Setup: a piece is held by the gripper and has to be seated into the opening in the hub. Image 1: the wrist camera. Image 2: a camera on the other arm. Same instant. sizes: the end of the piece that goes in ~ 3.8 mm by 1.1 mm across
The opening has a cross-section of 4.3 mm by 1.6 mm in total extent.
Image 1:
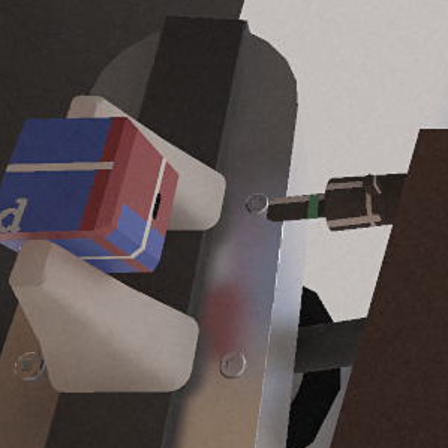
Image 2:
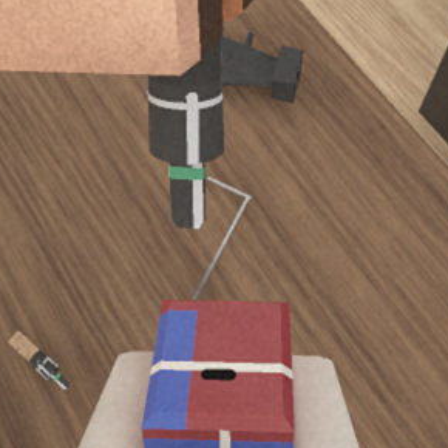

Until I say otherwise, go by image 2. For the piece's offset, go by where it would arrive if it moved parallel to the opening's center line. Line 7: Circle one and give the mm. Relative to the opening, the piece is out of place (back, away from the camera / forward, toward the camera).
Back, away from the camera, 5.5 mm
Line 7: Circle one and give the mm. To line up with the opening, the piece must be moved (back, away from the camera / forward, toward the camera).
Forward, toward the camera, 5.5 mm
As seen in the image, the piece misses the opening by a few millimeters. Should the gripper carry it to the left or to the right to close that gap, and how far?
To the right, 2.7 mm
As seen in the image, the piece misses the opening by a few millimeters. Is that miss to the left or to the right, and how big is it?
To the left, 2.7 mm
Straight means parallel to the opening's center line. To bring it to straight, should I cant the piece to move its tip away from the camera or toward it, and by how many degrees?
Tip away from the camera, 9°
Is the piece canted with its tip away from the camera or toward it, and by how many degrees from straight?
Tip toward the camera, 9°
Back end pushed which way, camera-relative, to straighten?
Toward the camera.
